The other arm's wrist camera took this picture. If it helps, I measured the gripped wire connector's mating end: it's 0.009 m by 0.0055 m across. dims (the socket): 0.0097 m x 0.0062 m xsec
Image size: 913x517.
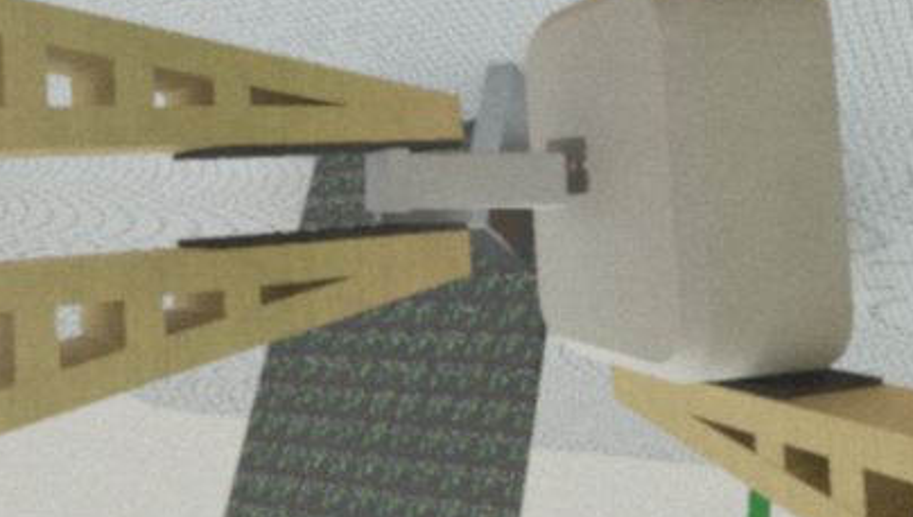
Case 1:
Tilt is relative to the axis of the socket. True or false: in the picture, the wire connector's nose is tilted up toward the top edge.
False
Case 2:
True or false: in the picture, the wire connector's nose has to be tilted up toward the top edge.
True
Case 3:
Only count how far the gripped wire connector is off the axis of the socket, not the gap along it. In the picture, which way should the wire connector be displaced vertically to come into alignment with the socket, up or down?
Up
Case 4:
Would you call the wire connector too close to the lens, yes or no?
Yes
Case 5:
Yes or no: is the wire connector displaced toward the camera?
Yes
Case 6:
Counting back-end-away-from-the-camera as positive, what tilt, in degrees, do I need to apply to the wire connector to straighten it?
-3 degrees
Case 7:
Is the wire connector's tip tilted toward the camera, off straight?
Yes.
